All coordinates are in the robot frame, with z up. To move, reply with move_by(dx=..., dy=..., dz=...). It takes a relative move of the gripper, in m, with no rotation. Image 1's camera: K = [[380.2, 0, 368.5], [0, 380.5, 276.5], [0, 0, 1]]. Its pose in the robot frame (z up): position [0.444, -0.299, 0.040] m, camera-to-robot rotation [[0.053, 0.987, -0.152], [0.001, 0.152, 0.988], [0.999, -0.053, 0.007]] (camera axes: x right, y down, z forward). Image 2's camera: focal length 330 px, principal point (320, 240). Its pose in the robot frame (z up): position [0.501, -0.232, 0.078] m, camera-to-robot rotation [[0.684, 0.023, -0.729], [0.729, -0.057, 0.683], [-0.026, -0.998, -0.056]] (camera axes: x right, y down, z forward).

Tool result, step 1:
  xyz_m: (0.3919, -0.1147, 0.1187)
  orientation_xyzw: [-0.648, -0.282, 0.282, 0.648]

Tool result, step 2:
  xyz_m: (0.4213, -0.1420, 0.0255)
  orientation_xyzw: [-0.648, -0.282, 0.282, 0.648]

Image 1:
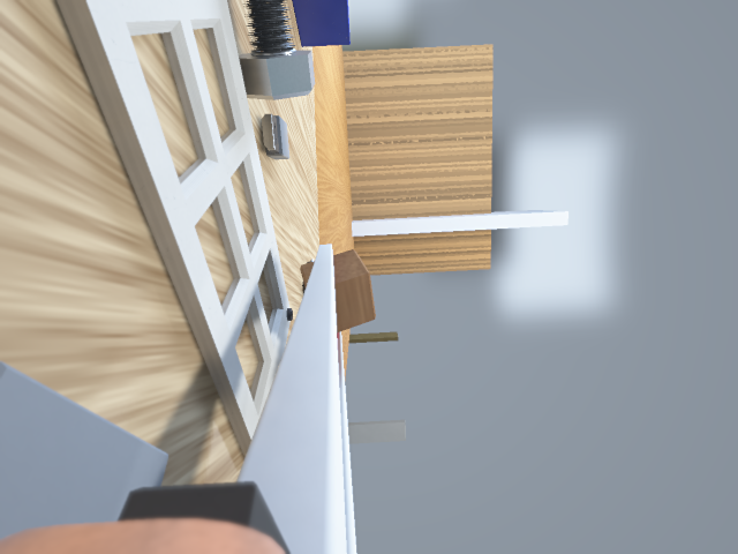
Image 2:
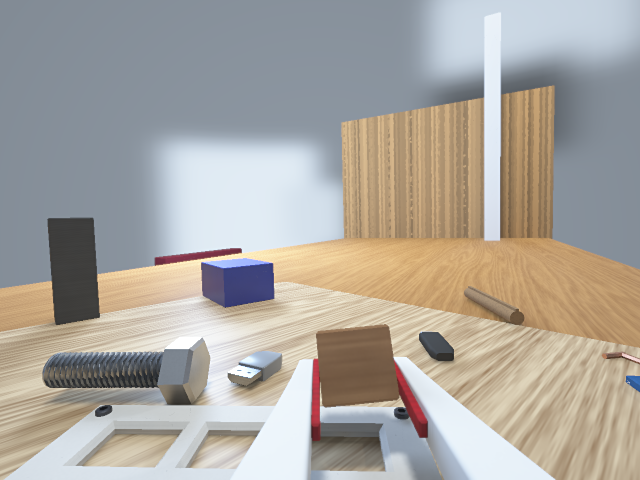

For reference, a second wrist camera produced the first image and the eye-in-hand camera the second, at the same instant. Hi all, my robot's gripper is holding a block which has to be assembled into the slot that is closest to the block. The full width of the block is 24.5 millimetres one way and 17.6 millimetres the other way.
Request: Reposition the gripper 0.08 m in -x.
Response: move_by(dx=-0.0800, dy=0.0000, dz=0.0000)
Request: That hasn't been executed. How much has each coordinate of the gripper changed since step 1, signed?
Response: (0.0294, -0.0273, -0.0932)
